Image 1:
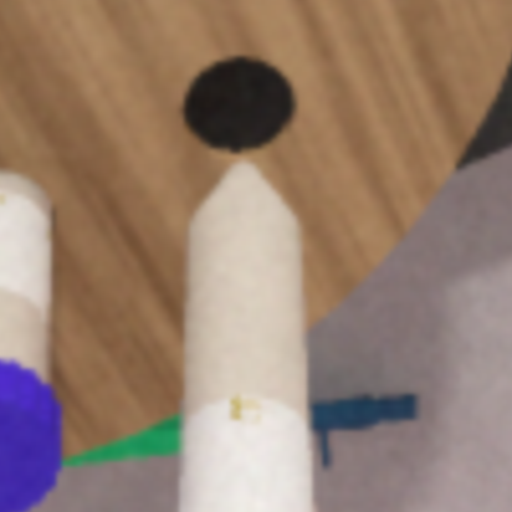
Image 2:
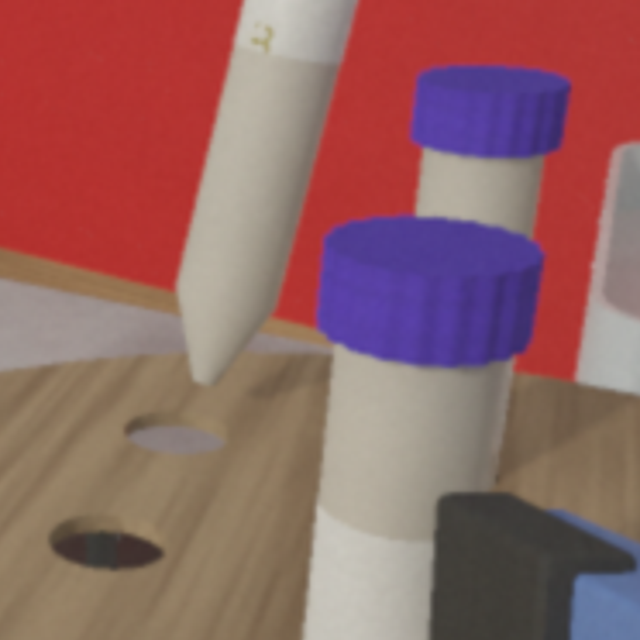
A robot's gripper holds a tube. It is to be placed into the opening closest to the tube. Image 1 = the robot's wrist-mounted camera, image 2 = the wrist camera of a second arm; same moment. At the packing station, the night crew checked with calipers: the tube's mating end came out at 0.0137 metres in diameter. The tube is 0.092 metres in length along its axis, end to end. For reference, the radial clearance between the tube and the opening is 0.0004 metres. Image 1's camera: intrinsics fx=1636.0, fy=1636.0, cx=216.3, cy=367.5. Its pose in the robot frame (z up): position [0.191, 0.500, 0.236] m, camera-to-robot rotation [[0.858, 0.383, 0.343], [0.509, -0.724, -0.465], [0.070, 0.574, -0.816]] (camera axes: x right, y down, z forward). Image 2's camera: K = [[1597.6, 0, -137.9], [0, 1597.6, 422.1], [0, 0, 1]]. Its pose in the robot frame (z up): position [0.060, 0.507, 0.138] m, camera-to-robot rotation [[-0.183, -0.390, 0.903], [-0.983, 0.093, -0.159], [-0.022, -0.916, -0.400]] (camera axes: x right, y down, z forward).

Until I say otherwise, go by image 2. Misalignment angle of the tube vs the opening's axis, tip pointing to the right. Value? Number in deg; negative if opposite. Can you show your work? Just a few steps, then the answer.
Tip at (204, 380)
50 mm back along its center line: (296, 19)
If it were straight, that would be at (230, 17)
The difference has a component of 67.2 px to the right
At about 7.99 px/mm, that's 67.2 / 7.99 = 8.4 mm
Its rear end leans asin(8.4 / 50) = 10° that way, so its tip points to the left
So: -10
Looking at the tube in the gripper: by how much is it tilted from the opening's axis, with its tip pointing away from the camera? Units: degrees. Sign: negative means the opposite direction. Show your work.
If it were straight, the tube would be seen about 68° from end-on
It's seen about 74° from end-on
Its rear end leans 74 - 68 = 6° further from the camera, so its tip points nearer to the camera
So: -6
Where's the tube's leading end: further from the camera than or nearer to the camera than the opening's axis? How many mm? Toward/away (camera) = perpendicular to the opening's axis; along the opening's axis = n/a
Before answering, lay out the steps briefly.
Image 2: tip at (204, 380), opening at (176, 432)
Image 1: tip at (243, 172), opening at (239, 110)
Let g be the gap along the axis, d the offset away from image 2's camera, and s the offset to the right in image 2
s ≈ 3.4 mm
In image 2 it looks 7.4 mm out along the axis: 0.92 g + 0.4 d = 7.4
In image 1 it looks 7.7 mm out along the axis: 0.45 g + 0.8 d + 0.4 s = 7.7
Solving: g = 6.1 mm, d = 4.5 mm
So: further, 4.5 mm
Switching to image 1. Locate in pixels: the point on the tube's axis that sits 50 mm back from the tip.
(246, 471)
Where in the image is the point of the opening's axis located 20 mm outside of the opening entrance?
(253, 185)
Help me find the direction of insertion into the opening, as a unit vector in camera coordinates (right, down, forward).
[-0.07, -0.57, 0.82]
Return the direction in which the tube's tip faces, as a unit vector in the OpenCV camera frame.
[0.01, -0.71, 0.70]
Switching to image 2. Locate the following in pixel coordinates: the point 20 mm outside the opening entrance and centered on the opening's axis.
(185, 296)
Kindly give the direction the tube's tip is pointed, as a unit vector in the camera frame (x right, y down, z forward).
[-0.16, 0.93, 0.33]
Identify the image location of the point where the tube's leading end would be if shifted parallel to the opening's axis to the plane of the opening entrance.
(202, 420)
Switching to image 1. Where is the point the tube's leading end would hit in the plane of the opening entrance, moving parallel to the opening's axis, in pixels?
(239, 149)
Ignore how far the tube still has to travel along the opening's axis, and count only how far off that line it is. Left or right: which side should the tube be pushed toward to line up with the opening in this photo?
right
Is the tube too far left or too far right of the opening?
left
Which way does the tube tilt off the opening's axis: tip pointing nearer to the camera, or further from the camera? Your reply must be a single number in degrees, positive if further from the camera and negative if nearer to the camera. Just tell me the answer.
-10
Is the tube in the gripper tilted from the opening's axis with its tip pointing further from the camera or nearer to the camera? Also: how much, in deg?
nearer, 10 degrees
